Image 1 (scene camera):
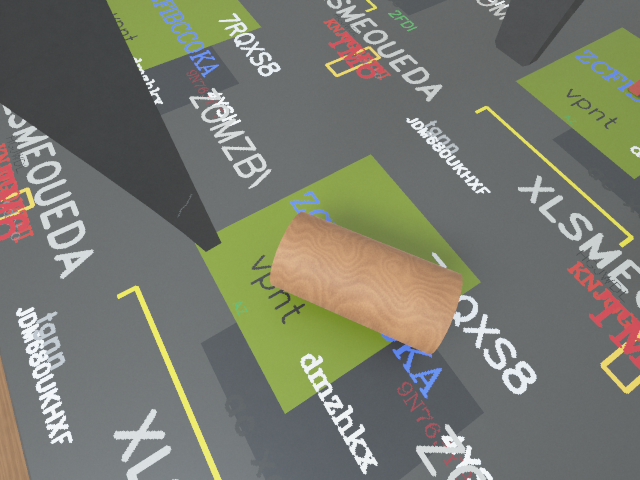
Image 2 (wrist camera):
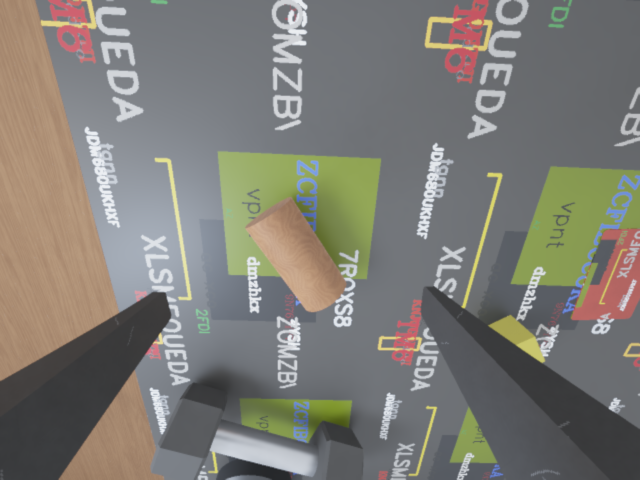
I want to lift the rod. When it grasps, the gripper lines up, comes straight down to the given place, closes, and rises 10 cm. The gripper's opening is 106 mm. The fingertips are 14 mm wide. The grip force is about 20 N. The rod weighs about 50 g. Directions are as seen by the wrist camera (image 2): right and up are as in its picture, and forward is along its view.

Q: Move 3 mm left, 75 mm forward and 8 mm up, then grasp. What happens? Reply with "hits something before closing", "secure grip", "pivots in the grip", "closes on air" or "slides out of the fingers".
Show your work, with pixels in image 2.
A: Open fingertips: (226, 266) and (376, 263)
Their height above the table: 26 mm
Way in: clear.
The fingers overlap it by 11 mm from their tips.
They meet a corner or a slope.
That's too steep for friction to hold.
Answer: slides out of the fingers

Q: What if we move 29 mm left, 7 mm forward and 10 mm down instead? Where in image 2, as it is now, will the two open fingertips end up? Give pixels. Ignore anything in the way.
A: (114, 322) and (351, 317)

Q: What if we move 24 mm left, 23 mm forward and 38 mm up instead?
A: (147, 217) and (356, 214)

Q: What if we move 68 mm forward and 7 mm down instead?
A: (226, 290) and (382, 287)

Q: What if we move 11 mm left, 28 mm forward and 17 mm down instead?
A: (179, 323) and (380, 319)
